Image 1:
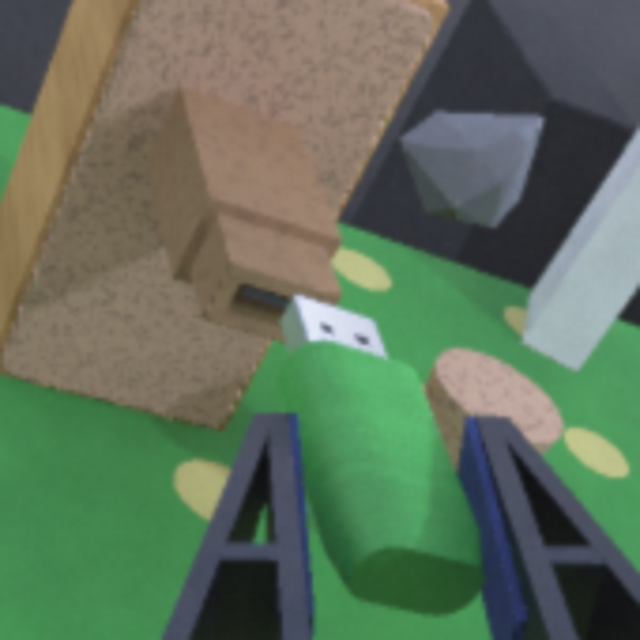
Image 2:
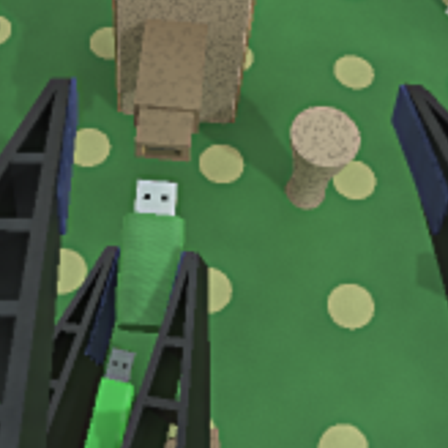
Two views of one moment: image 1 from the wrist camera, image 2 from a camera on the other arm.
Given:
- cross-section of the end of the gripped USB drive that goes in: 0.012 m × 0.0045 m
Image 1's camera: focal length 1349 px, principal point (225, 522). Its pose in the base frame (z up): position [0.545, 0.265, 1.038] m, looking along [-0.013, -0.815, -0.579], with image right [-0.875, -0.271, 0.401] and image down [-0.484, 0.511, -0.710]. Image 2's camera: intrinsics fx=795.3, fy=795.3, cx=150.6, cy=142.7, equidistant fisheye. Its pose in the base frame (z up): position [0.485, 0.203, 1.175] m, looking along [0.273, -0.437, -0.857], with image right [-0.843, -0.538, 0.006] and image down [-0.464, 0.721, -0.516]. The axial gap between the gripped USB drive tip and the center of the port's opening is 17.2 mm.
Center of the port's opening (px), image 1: (272, 308)
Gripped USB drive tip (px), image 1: (326, 320)
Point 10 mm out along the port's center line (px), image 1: (284, 349)
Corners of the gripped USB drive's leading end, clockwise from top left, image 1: (294, 293), (373, 319), (356, 345), (278, 320)
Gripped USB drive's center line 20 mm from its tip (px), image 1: (361, 422)
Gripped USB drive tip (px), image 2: (157, 183)
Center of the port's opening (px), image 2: (162, 152)
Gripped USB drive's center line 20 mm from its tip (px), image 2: (152, 244)
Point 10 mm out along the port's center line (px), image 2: (159, 178)
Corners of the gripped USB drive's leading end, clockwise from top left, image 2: (137, 178), (177, 182), (176, 188), (137, 185)
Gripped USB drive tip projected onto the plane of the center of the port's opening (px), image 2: (162, 136)
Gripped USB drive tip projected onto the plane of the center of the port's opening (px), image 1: (301, 249)
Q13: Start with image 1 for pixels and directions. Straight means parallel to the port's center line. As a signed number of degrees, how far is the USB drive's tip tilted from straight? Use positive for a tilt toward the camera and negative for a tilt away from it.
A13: +3°
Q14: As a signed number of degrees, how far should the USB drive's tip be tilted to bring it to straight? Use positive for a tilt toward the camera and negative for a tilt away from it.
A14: -3°
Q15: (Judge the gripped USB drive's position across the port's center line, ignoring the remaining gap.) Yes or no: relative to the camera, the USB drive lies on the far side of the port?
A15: No
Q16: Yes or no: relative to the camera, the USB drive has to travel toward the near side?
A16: No
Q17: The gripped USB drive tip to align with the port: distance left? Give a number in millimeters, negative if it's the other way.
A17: 6.5
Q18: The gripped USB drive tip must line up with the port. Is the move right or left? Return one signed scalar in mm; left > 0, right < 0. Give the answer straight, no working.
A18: 6.5
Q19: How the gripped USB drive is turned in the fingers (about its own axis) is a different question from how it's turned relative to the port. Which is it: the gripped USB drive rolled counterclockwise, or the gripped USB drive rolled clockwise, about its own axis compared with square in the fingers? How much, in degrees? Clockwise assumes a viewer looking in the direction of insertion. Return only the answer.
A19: 25° clockwise
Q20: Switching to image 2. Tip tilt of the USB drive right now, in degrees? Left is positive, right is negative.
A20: +2°
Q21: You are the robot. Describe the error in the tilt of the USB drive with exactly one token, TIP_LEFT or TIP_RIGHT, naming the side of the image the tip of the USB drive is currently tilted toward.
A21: TIP_LEFT
